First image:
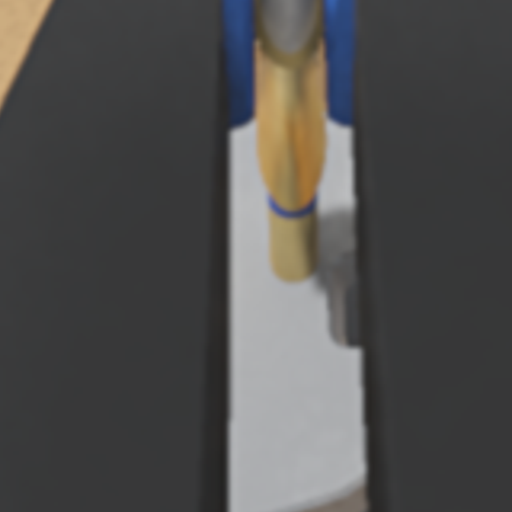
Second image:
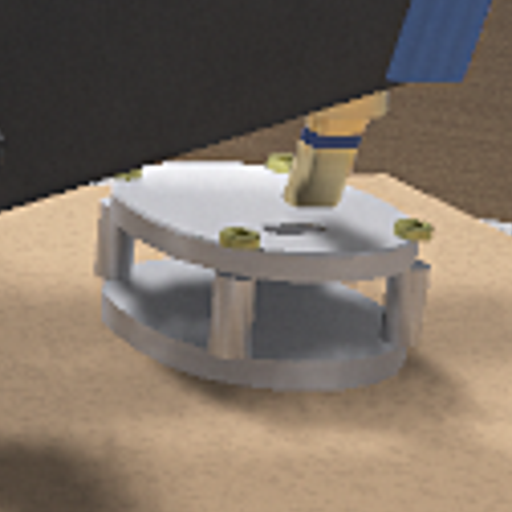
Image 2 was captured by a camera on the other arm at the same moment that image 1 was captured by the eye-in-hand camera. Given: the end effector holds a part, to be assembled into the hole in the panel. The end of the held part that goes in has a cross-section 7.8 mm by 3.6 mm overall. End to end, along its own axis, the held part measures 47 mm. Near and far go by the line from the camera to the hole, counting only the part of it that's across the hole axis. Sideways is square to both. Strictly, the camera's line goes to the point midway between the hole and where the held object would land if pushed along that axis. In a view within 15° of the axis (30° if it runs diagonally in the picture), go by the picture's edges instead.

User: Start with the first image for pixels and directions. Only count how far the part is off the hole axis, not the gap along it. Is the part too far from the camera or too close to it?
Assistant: Too far from the camera, by 5.8 mm.
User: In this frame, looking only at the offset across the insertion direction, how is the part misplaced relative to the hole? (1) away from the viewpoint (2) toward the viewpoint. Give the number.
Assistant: 1
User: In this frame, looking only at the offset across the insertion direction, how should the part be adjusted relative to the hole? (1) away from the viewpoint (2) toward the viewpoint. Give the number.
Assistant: 2
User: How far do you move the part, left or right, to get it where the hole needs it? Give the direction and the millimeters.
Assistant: 1.8 mm right
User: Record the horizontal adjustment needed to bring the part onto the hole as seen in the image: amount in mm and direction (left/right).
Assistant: 1.8 mm right
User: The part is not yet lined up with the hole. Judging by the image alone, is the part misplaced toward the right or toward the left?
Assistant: Toward the left
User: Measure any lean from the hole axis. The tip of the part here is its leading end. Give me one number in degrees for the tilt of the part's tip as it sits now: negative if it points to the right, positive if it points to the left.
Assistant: +16.8°
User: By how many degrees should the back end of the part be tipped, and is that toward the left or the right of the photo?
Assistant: 16.8°, toward the left.
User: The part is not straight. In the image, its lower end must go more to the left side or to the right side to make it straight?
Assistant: right
